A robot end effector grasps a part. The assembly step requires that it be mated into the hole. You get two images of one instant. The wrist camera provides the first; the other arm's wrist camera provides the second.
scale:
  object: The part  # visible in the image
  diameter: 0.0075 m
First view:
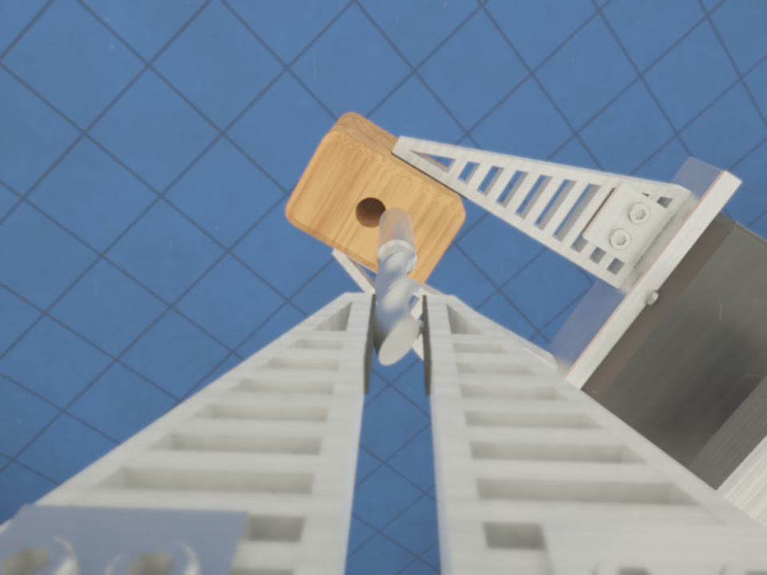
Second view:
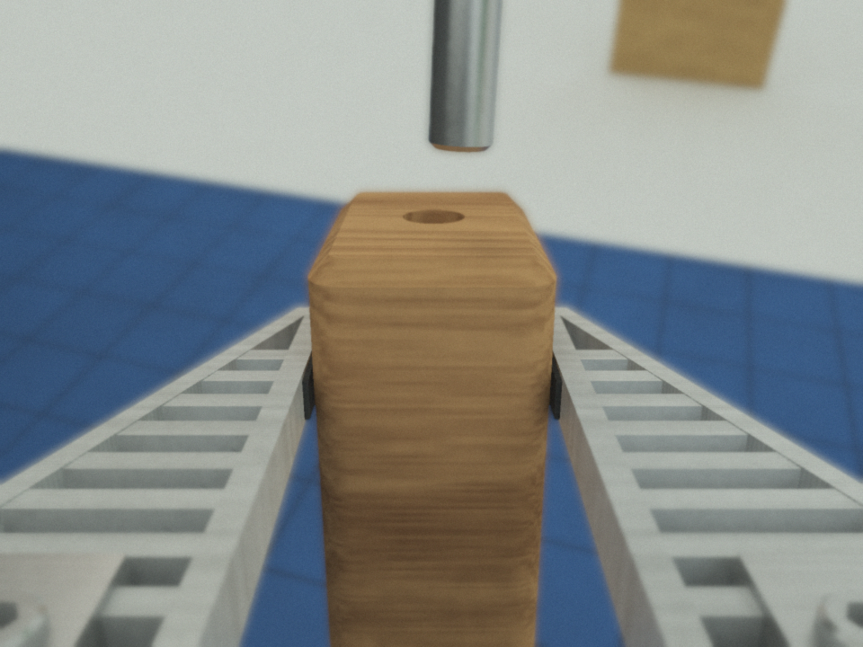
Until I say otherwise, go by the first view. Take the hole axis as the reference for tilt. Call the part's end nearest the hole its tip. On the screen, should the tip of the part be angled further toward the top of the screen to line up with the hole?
Yes
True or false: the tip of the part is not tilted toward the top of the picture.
True
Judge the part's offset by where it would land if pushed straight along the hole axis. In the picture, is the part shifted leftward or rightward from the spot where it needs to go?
It's shifted rightward.
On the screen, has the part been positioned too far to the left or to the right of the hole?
It has been positioned too far to the right.
